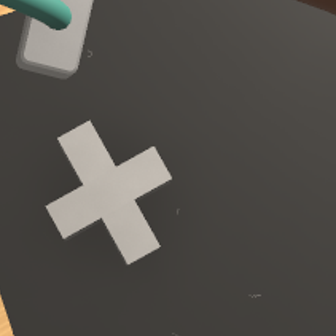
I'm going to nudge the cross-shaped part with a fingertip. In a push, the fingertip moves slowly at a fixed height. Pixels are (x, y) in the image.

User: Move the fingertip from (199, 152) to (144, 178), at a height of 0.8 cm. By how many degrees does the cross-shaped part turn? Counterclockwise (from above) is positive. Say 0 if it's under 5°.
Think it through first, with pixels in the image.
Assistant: In the image, it goes mostly left.
The center of mass is at (108, 194).
The push's line passes through the center of mass.
Pushing left, through the center of mass, slides it with almost no turn.
Answer: 0
